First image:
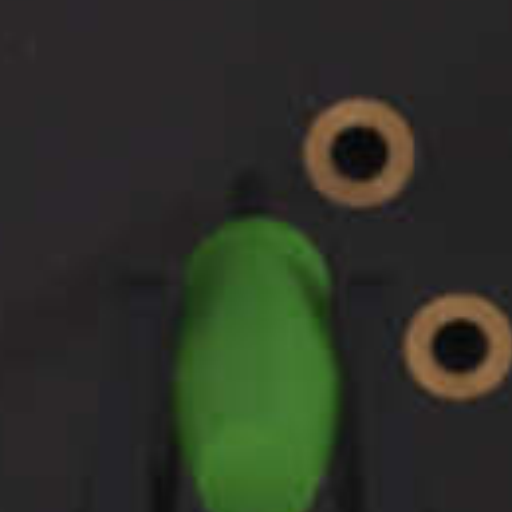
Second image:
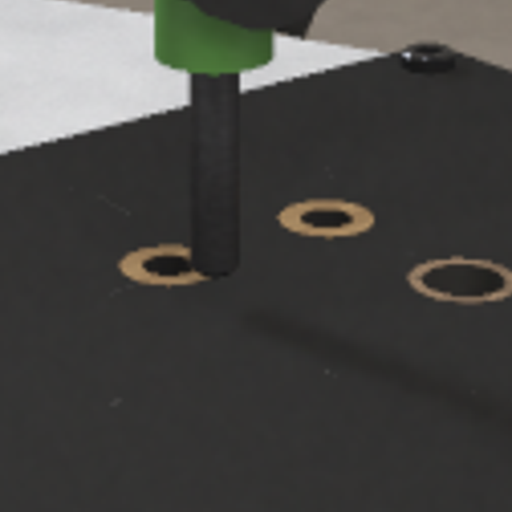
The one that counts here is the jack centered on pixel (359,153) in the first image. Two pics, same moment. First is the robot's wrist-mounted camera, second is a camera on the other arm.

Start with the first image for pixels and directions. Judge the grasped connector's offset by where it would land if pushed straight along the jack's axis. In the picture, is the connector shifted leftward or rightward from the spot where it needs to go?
It's shifted leftward.
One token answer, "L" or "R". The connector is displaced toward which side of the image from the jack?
L
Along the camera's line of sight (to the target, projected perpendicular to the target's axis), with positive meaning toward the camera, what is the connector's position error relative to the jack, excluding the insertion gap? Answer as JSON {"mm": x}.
{"mm": -2}
